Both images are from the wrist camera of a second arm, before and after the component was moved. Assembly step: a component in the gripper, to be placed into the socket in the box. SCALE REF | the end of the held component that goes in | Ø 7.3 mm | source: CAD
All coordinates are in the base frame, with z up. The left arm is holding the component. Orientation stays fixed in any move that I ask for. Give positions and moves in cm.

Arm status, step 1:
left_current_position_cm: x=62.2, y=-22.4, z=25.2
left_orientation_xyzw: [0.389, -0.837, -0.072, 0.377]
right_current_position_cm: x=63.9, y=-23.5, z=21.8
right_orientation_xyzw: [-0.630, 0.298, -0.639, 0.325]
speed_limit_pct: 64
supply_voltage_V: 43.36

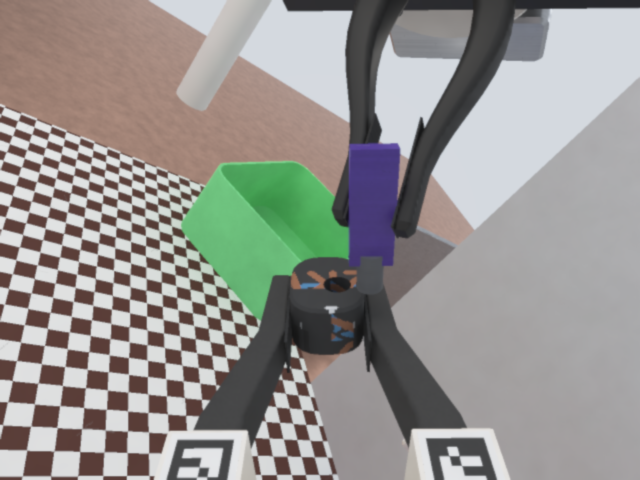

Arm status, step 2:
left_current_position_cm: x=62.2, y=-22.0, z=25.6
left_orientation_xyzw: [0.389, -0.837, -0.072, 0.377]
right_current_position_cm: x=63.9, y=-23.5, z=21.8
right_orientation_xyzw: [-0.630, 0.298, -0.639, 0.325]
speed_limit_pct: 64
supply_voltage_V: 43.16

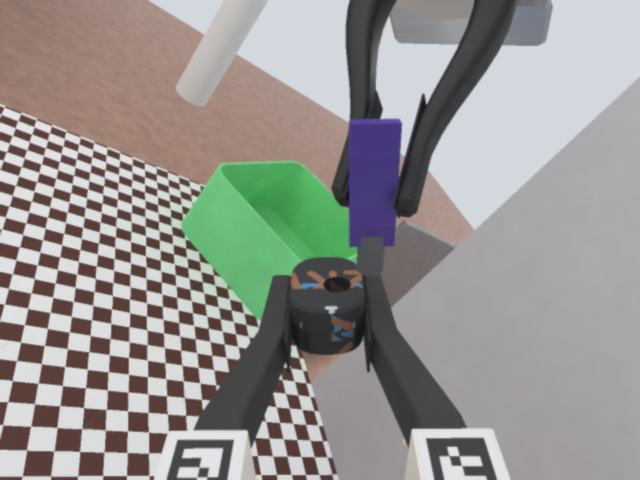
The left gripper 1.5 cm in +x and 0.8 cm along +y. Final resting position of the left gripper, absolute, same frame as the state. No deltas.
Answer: x=63.7, y=-21.2, z=25.6
